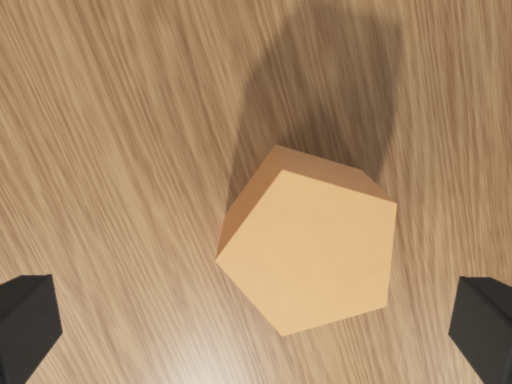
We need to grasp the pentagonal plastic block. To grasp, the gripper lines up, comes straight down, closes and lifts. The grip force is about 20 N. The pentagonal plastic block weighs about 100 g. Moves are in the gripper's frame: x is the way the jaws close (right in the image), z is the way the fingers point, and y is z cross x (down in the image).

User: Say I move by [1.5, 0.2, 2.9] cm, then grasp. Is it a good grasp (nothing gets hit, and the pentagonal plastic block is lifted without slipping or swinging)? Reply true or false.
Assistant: false

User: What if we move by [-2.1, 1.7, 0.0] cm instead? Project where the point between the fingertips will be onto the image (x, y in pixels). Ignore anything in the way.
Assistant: [177, 356]

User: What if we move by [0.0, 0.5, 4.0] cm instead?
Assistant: [255, 250]

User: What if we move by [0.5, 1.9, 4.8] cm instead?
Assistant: [268, 274]

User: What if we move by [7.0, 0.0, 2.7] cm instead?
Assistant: [469, 256]

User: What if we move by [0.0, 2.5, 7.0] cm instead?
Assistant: [255, 260]

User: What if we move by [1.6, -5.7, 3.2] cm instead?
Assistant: [310, 74]
